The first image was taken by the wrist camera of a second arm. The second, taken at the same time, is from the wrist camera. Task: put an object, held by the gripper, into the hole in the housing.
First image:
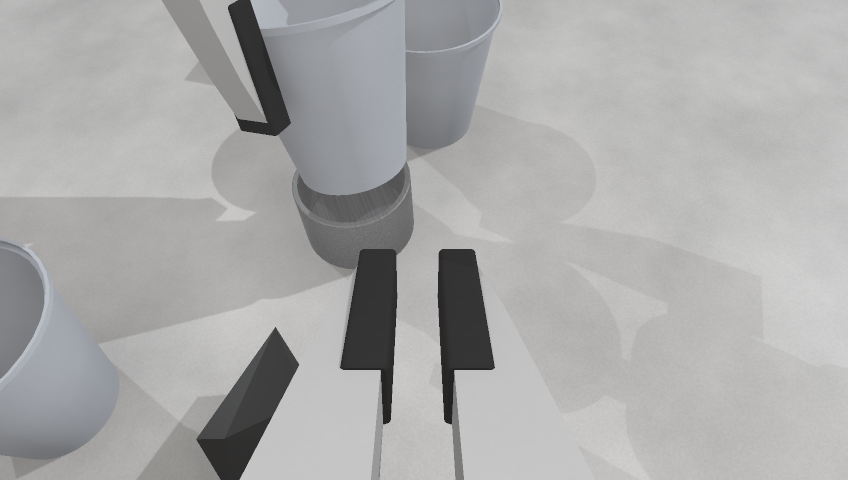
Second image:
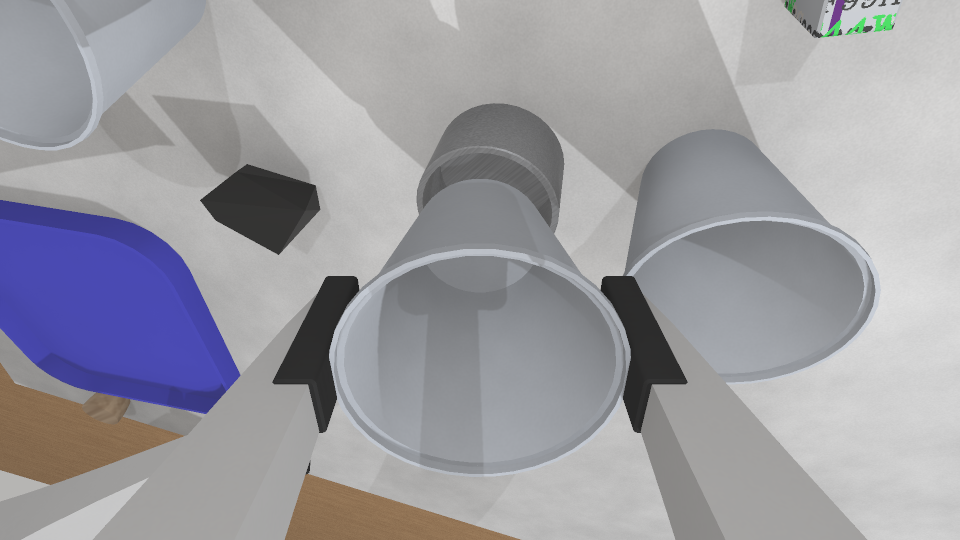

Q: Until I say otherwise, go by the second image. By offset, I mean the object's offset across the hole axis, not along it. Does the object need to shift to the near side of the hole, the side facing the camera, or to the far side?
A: near
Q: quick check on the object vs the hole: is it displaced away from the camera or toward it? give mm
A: away from the camera, 2.9 mm
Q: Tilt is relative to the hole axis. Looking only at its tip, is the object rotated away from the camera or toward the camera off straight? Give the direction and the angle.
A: Away from the camera, 14°
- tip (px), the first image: (353, 162)
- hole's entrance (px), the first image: (351, 178)
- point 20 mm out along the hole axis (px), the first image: (343, 142)
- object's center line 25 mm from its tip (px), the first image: (337, 101)
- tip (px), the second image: (480, 239)
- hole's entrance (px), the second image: (486, 212)
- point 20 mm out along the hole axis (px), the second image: (474, 251)
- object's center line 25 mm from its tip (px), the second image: (480, 282)
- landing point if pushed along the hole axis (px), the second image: (485, 219)
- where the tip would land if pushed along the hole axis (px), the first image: (357, 181)
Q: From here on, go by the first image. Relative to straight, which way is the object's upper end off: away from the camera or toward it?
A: Its upper end is off away from the camera.
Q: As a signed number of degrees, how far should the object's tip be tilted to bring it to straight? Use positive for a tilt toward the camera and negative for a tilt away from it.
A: -15°
